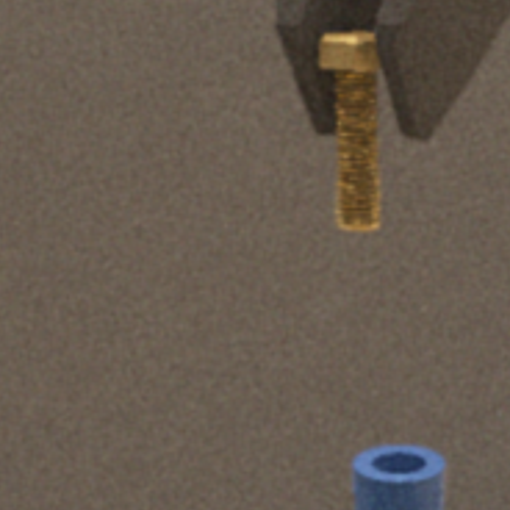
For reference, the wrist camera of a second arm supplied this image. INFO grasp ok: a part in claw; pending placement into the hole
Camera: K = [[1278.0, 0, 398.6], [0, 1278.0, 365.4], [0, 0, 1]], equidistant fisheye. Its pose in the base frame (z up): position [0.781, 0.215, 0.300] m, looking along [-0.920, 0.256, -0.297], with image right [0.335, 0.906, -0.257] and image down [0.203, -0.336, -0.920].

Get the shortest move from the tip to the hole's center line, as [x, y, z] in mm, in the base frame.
[9.1, 1.2, -1.3]

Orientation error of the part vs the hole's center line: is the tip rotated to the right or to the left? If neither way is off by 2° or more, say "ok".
ok

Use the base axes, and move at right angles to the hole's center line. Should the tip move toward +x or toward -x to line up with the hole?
+x

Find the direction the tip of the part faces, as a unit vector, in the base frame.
[-0.11, -0.24, -0.97]

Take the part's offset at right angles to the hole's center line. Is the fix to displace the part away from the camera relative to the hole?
No

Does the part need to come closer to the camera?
Yes.

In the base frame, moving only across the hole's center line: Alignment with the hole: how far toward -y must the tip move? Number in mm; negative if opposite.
-1.2

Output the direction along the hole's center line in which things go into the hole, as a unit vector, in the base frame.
[-0.11, -0.24, -0.97]
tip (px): (358, 225)
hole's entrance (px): (399, 463)
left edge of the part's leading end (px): (336, 225)
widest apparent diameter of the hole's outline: 55 px
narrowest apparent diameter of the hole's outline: 22 px
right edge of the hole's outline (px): (426, 462)
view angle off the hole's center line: 67°
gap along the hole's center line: 25.0 mm
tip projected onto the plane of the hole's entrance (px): (360, 435)
